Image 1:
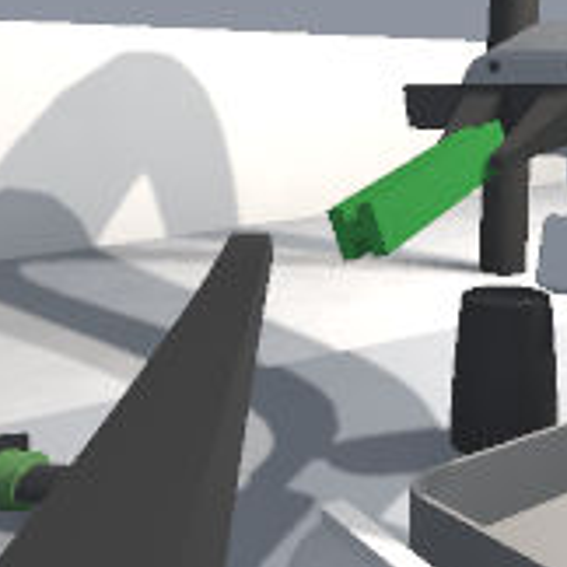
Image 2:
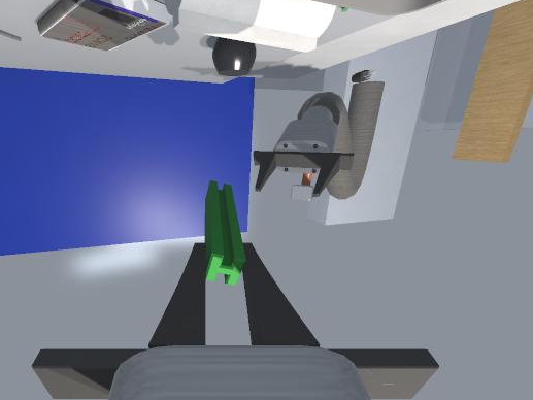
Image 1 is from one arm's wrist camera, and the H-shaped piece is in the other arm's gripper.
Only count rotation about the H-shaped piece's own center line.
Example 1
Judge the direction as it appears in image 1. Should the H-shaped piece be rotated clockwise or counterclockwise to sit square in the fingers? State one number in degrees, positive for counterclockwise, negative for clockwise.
-14

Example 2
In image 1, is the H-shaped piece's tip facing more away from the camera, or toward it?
Toward

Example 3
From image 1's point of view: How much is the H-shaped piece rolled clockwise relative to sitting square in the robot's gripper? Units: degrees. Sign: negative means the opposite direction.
-14

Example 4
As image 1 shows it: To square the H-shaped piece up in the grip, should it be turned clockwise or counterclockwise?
Clockwise

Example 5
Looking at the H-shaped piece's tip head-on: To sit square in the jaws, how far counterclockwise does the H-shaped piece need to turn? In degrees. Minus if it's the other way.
-14
